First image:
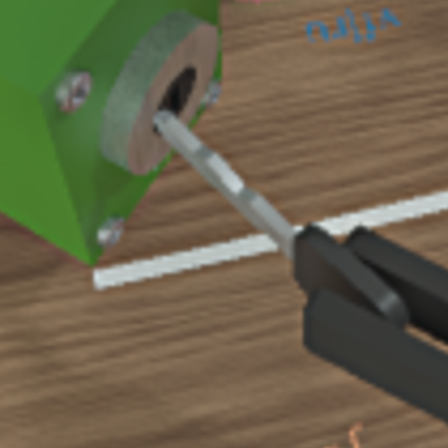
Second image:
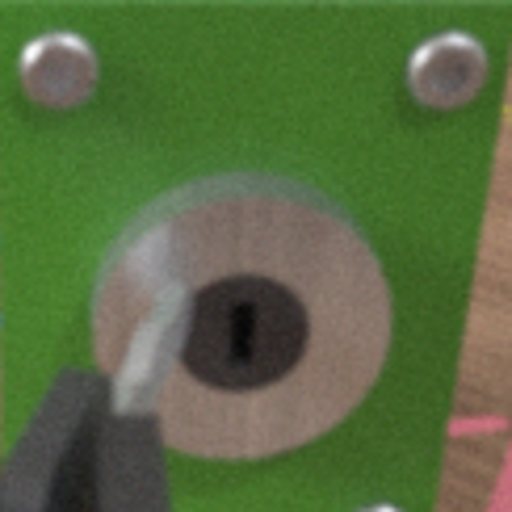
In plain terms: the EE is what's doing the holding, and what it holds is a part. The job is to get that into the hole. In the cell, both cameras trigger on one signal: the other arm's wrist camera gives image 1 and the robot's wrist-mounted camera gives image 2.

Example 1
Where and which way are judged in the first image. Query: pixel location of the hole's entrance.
[175, 100]
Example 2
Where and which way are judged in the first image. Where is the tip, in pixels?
[158, 115]
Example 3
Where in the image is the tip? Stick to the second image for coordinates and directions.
[181, 295]
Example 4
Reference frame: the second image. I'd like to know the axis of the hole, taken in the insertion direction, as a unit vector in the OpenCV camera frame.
[0.00, -0.56, 0.83]
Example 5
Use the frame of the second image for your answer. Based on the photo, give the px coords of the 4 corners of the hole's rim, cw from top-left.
[231, 302], [257, 302], [252, 366], [226, 366]
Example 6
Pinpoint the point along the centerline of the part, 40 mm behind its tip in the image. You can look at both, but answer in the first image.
[347, 294]
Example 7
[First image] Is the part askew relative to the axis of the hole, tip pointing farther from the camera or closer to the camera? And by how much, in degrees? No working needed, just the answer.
Farther, 9°
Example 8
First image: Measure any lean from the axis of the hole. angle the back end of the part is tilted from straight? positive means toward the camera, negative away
+9°
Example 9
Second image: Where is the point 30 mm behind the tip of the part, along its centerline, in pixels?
[95, 466]
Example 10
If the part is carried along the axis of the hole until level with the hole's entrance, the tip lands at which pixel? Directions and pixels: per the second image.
[181, 290]
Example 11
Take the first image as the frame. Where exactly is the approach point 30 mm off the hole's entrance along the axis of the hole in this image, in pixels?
[343, 189]
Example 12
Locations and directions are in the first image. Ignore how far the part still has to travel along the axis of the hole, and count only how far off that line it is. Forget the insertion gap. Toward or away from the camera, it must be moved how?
Away from the camera
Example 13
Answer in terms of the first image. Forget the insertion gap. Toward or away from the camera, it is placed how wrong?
Too much toward the camera
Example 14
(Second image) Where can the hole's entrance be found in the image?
[241, 334]
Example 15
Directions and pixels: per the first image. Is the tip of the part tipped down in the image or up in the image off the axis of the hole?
Up
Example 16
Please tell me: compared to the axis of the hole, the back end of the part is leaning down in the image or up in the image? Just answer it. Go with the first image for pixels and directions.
Down
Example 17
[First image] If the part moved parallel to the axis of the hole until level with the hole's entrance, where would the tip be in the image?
[153, 113]
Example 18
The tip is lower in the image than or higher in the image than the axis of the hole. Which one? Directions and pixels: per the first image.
Lower
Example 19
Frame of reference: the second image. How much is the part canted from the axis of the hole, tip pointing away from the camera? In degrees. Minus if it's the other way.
6
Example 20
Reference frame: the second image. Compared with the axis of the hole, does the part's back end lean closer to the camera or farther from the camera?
Closer
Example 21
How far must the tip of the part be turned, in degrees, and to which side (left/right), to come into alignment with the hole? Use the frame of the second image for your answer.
15 degrees, left
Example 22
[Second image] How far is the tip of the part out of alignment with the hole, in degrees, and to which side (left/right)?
15 degrees, right
